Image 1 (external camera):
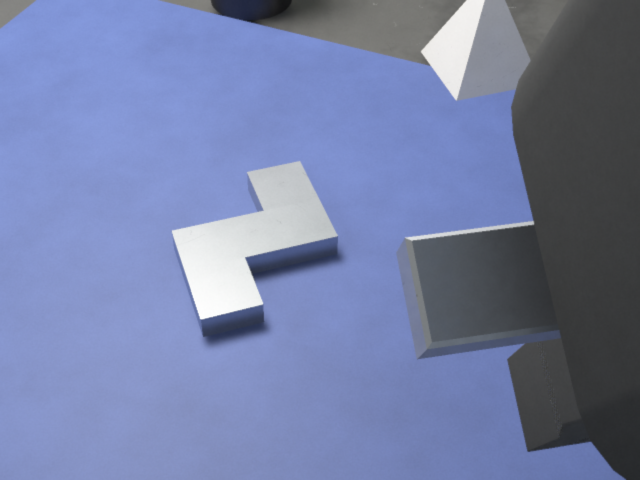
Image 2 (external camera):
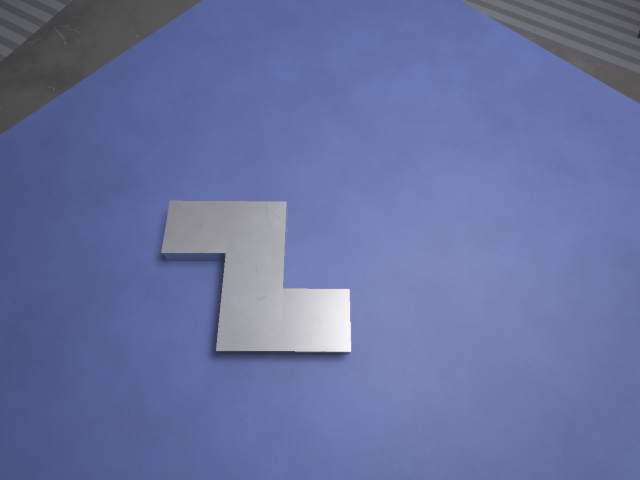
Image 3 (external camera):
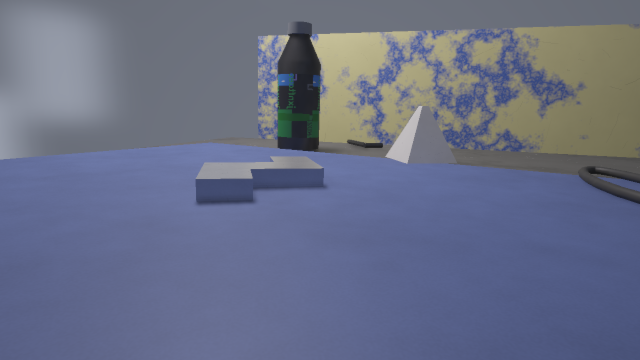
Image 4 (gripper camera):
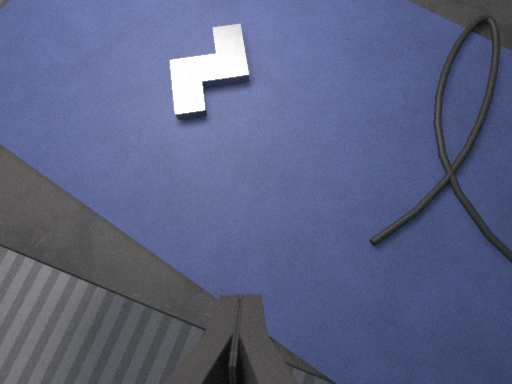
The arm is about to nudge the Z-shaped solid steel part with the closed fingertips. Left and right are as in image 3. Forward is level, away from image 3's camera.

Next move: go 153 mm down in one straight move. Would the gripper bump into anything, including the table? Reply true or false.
false
